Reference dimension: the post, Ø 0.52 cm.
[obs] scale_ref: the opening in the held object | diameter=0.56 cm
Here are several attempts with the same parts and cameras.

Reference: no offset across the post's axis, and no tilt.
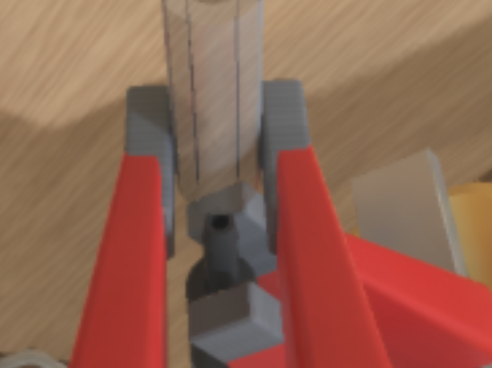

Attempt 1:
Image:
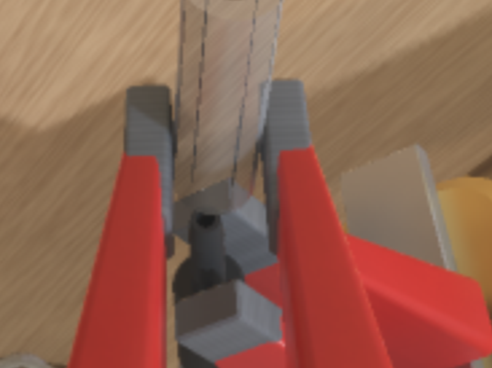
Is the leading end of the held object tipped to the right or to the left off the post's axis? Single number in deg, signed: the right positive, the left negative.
-5
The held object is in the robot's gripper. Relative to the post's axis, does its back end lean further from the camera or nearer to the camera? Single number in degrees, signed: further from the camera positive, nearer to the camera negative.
+1
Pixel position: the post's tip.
(205, 218)
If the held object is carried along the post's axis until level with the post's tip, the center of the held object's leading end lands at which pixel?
(214, 216)
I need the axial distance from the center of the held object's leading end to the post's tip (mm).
9.4 mm

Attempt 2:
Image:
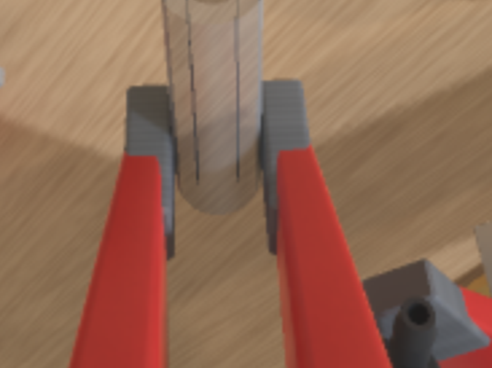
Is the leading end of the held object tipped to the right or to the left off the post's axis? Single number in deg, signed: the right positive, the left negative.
0
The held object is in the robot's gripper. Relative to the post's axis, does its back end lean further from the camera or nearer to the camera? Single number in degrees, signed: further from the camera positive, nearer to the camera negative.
0
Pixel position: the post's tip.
(418, 313)
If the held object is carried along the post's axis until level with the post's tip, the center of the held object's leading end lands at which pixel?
(218, 193)
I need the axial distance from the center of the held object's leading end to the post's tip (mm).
4.0 mm

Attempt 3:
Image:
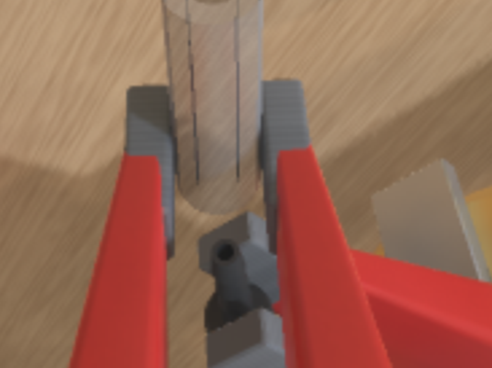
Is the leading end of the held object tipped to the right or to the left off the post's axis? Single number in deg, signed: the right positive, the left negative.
-5
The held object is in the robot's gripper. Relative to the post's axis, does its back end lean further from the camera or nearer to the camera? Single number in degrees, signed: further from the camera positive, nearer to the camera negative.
-2
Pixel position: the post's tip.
(225, 252)
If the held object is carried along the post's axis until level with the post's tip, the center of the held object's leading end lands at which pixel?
(234, 255)
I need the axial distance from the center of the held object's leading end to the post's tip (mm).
19.3 mm

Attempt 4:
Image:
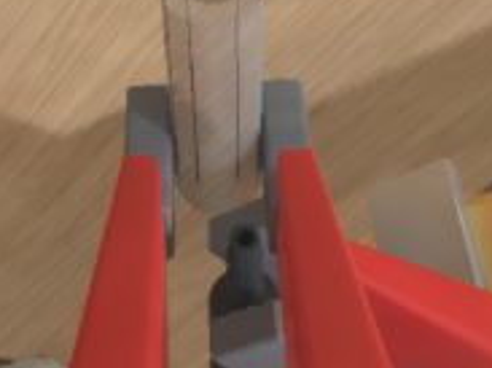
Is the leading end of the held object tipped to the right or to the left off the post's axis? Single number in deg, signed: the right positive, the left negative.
0
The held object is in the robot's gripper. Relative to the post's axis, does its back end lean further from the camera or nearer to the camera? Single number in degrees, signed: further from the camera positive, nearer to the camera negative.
0
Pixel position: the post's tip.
(244, 237)
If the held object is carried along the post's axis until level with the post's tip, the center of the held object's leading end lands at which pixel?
(219, 219)
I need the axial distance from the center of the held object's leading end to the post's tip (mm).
10.4 mm

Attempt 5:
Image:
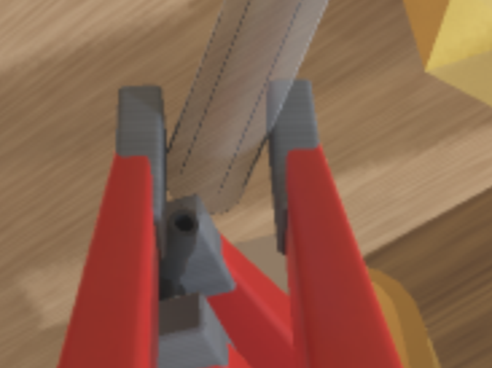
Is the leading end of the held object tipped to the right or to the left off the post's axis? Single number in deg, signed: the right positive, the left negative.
-1
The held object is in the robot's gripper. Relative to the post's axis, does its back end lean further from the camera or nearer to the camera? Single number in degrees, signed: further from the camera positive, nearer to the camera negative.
+5
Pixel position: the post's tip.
(184, 222)
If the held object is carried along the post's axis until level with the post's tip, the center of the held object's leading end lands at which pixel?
(184, 222)
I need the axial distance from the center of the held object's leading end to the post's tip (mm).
8.8 mm

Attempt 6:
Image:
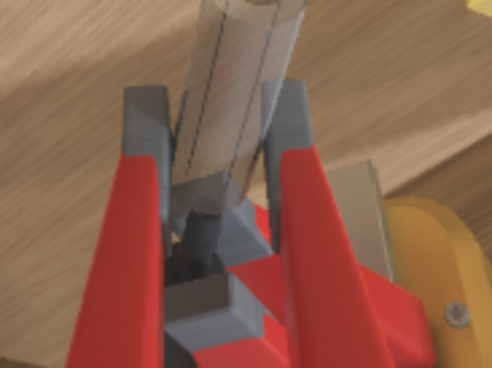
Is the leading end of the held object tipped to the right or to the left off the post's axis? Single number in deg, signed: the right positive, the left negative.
0
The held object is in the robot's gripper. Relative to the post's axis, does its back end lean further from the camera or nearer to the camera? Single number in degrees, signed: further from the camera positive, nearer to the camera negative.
0
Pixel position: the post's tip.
(207, 207)
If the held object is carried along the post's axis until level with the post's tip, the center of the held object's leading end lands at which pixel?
(199, 207)
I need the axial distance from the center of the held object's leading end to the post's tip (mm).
7.6 mm

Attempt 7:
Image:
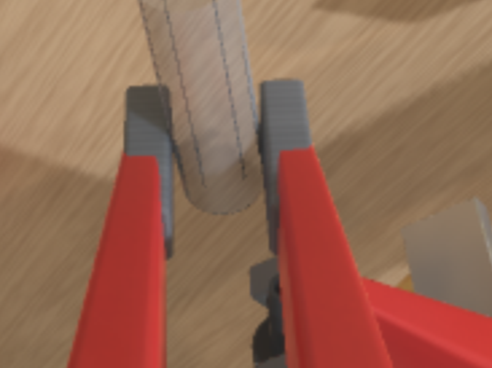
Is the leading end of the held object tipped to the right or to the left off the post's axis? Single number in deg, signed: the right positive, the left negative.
+3
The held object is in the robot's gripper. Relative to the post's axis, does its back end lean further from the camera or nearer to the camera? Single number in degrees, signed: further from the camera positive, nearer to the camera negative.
+2
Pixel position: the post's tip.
(282, 286)
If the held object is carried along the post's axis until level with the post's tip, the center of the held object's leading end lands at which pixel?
(236, 290)
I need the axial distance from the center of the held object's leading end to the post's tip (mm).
28.5 mm
